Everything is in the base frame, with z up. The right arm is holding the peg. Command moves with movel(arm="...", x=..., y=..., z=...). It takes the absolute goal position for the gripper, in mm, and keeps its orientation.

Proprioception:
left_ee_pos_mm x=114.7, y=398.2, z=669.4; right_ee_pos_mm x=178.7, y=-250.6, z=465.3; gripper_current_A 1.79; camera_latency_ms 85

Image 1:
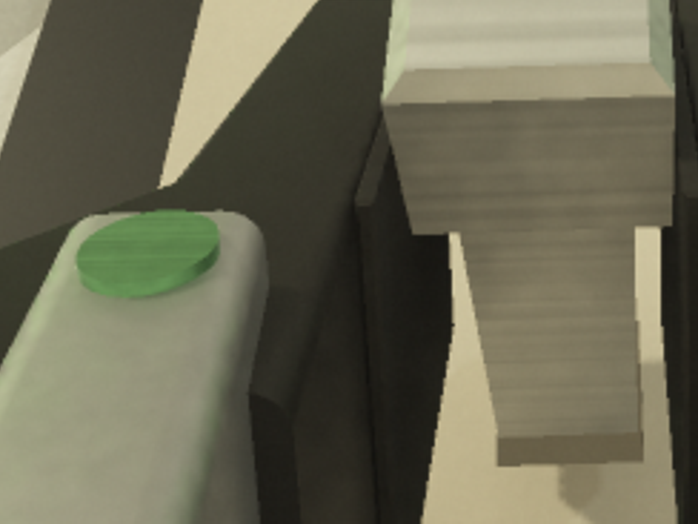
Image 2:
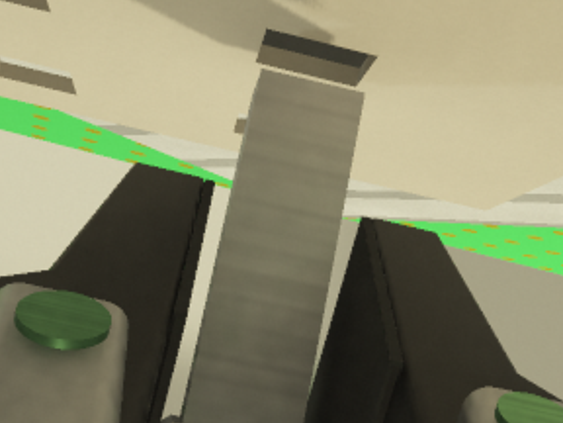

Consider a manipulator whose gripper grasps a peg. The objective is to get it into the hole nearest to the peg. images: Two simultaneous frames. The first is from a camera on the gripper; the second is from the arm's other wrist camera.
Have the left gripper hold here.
movel(arm="left", x=114.7, y=398.2, z=669.4)
